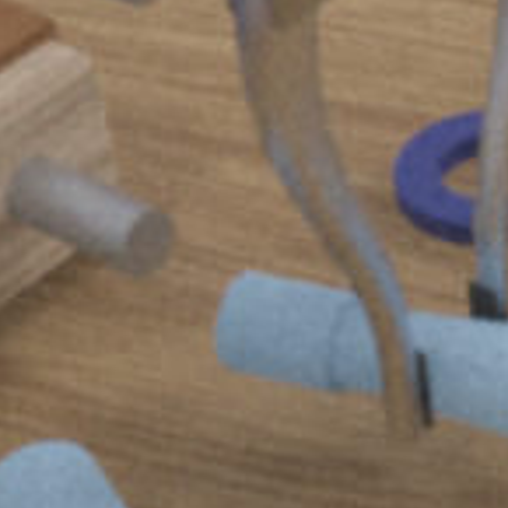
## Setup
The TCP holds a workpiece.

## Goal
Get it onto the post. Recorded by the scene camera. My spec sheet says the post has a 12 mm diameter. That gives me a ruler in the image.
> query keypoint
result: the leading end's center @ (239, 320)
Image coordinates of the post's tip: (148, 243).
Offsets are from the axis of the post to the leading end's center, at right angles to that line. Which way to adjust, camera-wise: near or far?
Near.

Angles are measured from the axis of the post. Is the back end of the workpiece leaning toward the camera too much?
No

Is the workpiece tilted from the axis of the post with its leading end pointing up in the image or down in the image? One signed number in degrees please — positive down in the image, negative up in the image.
12

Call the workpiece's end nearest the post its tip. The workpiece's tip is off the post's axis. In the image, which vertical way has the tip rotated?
Down
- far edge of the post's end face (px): (169, 254)
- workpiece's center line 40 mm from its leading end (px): (468, 370)
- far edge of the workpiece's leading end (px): (259, 331)
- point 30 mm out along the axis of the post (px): (284, 309)
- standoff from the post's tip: 20.4 mm
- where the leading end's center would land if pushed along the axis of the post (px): (149, 276)
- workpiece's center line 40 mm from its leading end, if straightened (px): (432, 415)
